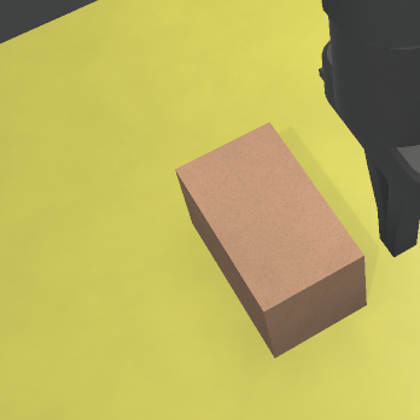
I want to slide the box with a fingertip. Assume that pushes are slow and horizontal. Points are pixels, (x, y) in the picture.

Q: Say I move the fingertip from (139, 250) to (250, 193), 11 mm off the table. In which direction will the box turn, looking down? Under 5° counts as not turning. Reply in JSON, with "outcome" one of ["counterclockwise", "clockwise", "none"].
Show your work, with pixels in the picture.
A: In the picture, it goes mostly right.
The center of mass is at (272, 238). Projected to the push's height, it's at (275, 254).
The push's line passes above the center of mass.
Pushing right, above the center of mass, turns it clockwise.
Answer: {"outcome": "clockwise"}
